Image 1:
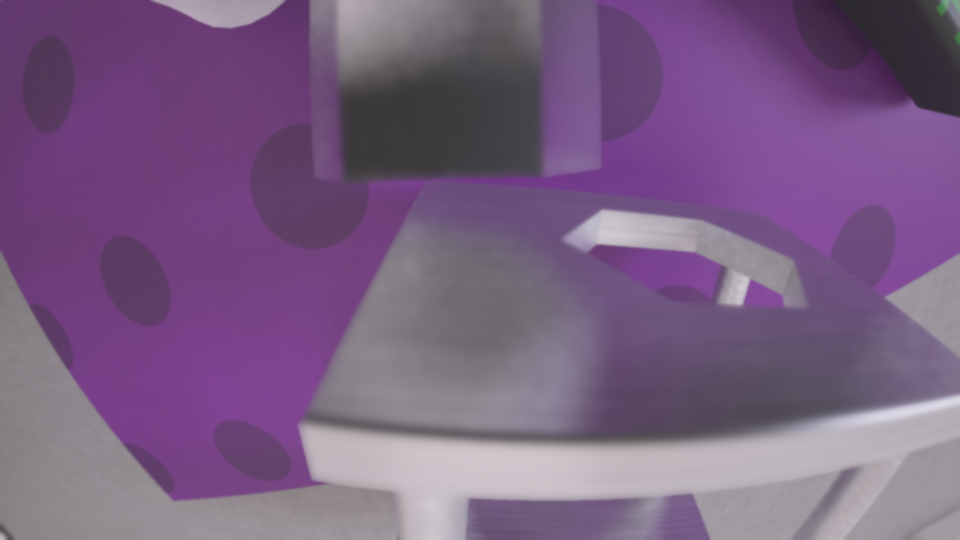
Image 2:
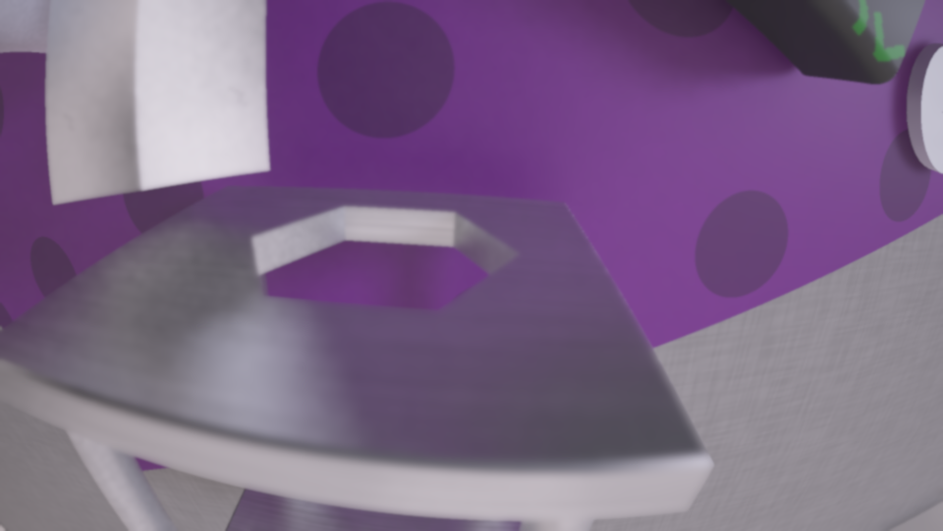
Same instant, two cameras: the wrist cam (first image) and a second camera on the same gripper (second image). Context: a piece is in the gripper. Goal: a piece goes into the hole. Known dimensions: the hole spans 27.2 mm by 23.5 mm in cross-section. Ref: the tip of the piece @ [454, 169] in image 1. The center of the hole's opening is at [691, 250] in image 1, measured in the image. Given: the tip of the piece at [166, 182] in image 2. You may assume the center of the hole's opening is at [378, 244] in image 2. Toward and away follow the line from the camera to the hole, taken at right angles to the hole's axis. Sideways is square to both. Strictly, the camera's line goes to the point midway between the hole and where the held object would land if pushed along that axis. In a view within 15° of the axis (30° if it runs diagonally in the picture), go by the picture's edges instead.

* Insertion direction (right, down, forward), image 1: [-0.06, 0.91, 0.40]
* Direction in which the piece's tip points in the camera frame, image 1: [0.03, 0.96, 0.27]
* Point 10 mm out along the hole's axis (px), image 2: [378, 140]
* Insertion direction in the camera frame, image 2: [-0.06, 0.91, 0.40]
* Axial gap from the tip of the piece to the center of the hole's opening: 5.9 mm
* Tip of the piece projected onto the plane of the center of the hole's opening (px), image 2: [174, 233]
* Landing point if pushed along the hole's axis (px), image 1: [451, 232]

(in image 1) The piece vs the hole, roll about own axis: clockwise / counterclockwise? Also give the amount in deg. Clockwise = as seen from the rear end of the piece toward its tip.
0.3 deg clockwise

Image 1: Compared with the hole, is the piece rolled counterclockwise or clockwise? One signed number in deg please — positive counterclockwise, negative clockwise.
-0.3

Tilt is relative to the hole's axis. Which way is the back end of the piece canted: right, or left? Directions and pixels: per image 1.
It's canted left.

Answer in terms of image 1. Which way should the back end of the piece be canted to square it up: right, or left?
It should be canted right.

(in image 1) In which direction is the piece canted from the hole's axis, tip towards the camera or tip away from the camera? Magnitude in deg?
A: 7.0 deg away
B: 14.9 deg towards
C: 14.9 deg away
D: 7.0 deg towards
D

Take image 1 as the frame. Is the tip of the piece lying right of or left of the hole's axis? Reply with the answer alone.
Left

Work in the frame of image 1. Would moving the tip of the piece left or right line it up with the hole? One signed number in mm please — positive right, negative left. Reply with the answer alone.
23.2

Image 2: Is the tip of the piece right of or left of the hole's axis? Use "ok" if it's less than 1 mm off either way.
Left

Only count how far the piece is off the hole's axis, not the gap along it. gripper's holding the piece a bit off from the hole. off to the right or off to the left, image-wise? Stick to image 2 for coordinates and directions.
to the left

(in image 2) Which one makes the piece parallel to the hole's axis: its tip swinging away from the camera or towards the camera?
Away

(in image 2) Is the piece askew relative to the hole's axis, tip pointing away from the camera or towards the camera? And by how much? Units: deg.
9.9 deg towards
